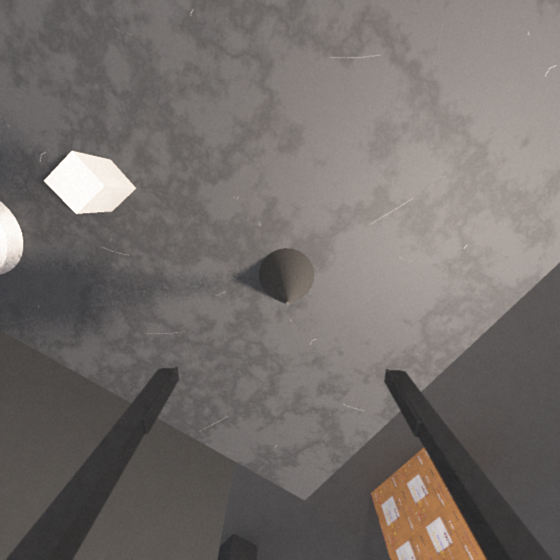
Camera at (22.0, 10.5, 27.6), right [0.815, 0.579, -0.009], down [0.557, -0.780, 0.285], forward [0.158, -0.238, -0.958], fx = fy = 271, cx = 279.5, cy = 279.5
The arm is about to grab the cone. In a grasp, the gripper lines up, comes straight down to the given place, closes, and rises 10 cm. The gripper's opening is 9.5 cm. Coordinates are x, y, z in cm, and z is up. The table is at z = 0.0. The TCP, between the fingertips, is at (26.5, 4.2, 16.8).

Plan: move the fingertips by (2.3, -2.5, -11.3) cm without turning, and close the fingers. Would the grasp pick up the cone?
No.

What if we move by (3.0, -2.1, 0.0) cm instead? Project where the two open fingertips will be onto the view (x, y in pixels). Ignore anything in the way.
(211, 432) and (402, 434)

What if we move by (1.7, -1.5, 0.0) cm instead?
(195, 412) and (391, 414)

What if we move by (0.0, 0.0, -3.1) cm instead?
(198, 340) and (364, 341)
